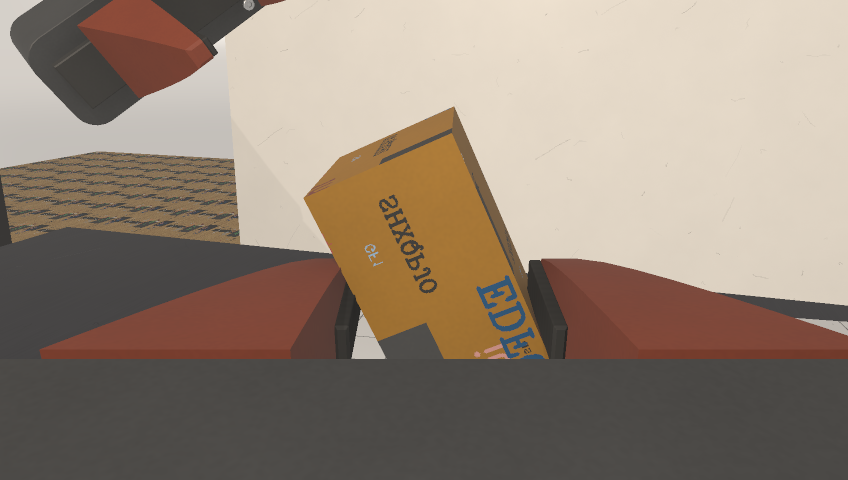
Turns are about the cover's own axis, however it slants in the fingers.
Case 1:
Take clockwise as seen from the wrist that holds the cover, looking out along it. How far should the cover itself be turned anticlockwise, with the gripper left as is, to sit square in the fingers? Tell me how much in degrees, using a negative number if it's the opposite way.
-24.3
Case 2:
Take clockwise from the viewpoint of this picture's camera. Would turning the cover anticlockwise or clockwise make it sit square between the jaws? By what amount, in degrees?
clockwise, 24.3°
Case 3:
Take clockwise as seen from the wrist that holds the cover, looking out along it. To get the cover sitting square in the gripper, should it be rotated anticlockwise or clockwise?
clockwise
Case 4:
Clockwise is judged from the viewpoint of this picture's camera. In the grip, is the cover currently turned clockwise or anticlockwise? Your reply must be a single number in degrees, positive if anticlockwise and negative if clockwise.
24.3
